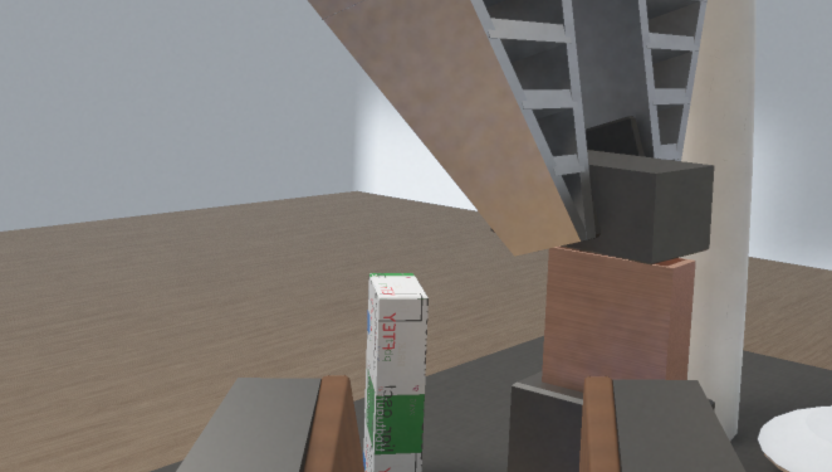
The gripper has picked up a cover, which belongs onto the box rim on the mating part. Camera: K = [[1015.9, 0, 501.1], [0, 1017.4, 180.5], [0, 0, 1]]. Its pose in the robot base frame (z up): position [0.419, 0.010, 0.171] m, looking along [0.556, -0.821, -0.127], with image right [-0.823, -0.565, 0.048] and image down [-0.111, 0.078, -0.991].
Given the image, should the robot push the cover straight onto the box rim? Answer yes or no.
No. Twist the cover 8 degrees counterclockwise, as seen from its top. Shift the cover 3.8 mm right and 21.6 mm away from the camera. Then guide it straight on.
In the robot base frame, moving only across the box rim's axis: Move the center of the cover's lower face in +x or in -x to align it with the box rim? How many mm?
6.7 mm +x
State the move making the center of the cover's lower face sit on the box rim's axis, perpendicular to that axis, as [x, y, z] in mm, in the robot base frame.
[6.7, -20.9, 0.0]
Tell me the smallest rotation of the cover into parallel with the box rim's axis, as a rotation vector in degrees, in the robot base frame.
[1, 0, 0]
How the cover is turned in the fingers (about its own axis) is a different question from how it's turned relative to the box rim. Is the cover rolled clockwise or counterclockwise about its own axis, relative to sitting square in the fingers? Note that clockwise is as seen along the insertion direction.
clockwise
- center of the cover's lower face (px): (597, 241)
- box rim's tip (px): (621, 253)
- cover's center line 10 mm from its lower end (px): (600, 172)
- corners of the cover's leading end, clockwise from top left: (490, 232), (552, 221), (709, 250), (651, 265)
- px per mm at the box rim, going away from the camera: 1.2
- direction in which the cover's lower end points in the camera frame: [-0.03, 0.99, 0.14]
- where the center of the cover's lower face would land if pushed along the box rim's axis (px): (594, 280)
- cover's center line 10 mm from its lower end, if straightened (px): (601, 172)
